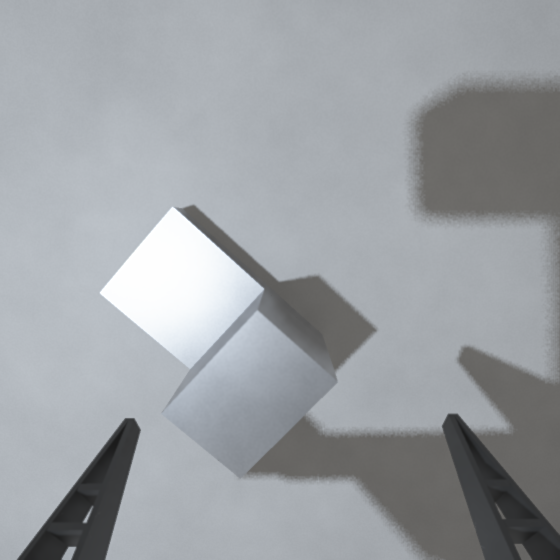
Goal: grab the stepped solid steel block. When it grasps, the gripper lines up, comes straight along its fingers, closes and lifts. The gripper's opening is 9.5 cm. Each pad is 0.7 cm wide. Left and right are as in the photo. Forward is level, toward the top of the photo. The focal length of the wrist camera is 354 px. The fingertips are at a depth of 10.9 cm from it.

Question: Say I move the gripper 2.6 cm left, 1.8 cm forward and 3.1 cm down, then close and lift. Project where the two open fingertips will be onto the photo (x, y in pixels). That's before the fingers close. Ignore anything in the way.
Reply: (100, 336) and (344, 331)

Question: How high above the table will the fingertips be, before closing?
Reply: 2.1 cm

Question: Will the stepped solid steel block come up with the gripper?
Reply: Yes
